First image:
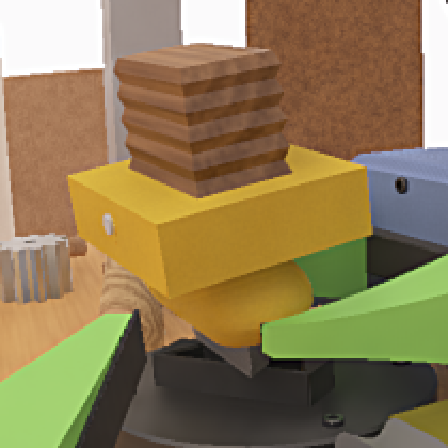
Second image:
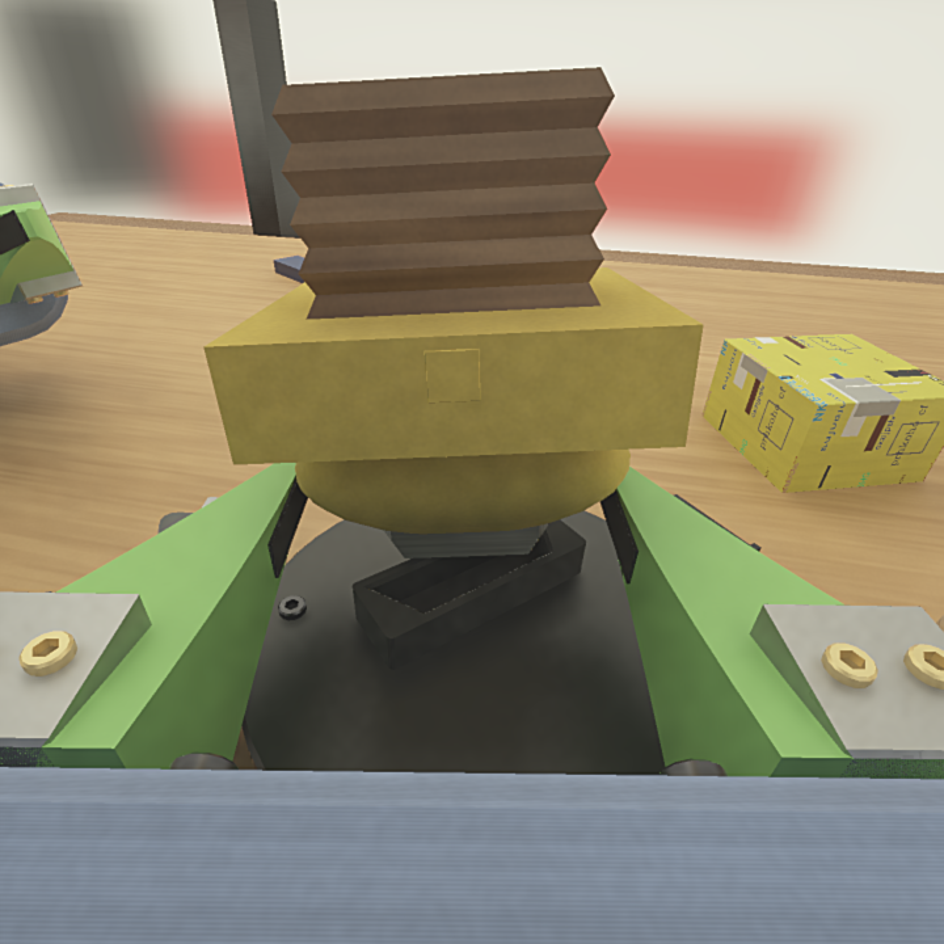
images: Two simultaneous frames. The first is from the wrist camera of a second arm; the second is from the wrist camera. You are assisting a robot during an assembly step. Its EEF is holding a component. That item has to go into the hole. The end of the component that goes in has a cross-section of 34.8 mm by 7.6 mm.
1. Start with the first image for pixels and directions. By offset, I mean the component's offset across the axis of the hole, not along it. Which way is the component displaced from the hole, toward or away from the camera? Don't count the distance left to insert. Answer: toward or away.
toward
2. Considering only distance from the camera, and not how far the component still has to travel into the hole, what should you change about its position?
Move it farther from the camera
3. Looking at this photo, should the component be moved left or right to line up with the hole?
It should be moved right.
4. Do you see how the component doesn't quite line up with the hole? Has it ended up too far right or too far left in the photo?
It's ended up too far left.
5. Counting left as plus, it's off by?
1.7 mm
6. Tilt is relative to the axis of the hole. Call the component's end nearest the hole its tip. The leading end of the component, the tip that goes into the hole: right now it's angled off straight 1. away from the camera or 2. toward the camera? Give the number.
1
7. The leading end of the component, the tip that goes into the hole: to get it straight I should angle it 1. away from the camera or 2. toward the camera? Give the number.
2
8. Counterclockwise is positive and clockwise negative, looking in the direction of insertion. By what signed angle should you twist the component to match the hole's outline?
+33.9°
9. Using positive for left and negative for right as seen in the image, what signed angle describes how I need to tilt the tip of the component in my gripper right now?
5.0°
